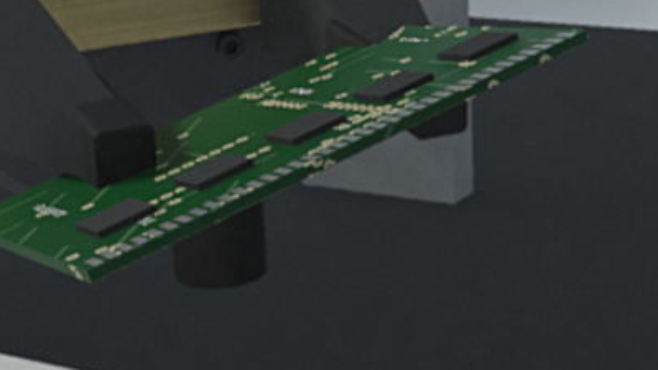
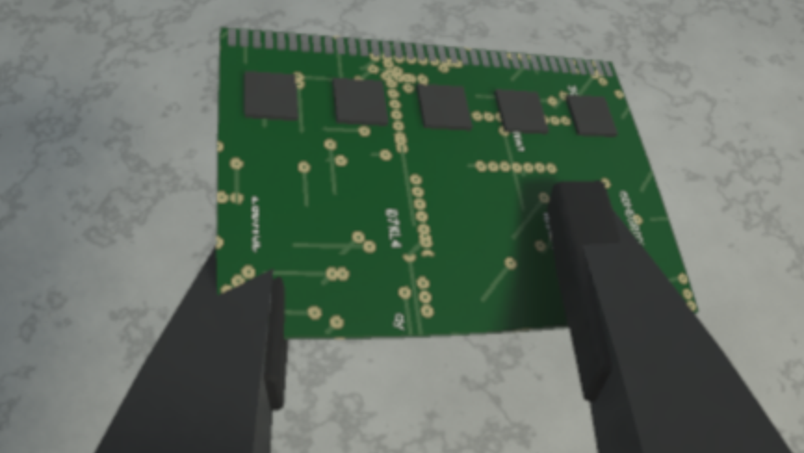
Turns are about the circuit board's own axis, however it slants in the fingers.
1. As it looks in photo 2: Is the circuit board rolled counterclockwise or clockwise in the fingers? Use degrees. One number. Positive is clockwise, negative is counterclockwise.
14
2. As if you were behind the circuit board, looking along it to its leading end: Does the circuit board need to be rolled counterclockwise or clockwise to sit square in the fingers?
Counterclockwise
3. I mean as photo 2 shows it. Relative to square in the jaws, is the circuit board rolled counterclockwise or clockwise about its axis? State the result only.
Clockwise
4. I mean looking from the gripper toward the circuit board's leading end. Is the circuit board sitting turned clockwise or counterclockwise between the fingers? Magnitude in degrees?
14 degrees clockwise
